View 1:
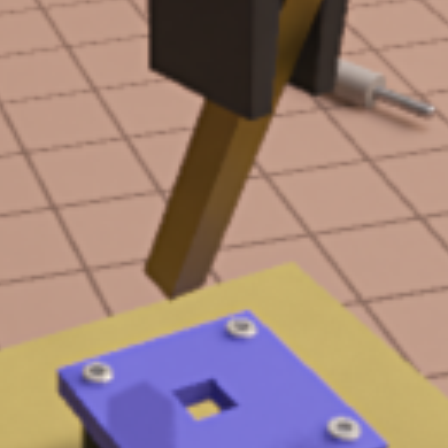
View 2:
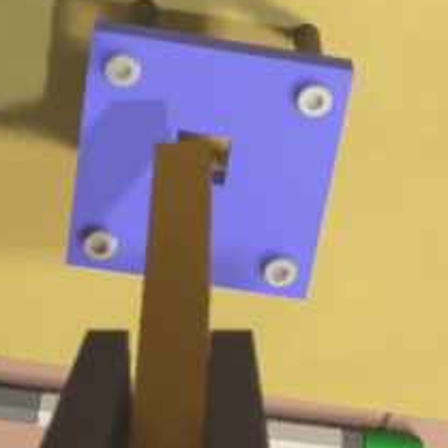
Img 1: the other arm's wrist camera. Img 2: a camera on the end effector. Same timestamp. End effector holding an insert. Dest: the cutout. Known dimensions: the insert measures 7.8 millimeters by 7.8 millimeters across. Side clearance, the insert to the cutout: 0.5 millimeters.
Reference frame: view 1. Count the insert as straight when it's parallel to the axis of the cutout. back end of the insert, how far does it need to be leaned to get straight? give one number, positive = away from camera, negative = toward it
+10°
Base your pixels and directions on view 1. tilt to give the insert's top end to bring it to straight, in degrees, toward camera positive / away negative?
-10°
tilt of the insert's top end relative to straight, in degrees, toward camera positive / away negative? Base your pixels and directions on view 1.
+10°
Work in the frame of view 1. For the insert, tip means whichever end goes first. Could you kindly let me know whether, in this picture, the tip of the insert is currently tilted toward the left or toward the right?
The tip is tilted toward the left.
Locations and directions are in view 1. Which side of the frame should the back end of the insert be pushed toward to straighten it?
Left
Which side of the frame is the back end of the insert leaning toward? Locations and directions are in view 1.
Right
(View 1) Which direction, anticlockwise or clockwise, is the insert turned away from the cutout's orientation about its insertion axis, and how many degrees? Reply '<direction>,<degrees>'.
anticlockwise,9
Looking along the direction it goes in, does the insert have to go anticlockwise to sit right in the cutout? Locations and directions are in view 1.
No
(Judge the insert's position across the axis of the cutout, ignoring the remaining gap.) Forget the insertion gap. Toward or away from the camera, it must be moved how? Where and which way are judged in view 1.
Toward the camera
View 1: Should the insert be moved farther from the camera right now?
No
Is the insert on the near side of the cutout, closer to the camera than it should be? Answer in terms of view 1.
No
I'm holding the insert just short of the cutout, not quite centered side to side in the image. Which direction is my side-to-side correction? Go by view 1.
Rightward.
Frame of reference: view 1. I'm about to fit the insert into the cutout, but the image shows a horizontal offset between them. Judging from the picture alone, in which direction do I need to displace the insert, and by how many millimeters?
Right, 7 mm.
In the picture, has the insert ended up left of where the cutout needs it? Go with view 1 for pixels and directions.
Yes
